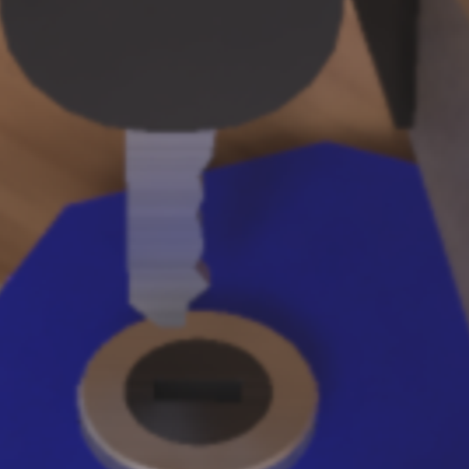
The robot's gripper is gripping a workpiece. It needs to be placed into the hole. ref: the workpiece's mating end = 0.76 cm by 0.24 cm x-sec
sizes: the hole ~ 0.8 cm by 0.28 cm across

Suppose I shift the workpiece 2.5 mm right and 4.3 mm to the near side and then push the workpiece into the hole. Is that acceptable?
Yes. It's already straight, so go ahead.
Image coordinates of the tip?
[171, 317]
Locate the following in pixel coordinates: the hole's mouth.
[198, 390]
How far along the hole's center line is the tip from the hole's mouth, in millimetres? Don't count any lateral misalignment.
5.2 mm
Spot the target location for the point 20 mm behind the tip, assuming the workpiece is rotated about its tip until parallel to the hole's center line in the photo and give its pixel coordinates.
[171, 150]
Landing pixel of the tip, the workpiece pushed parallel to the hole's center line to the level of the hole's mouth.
[171, 357]
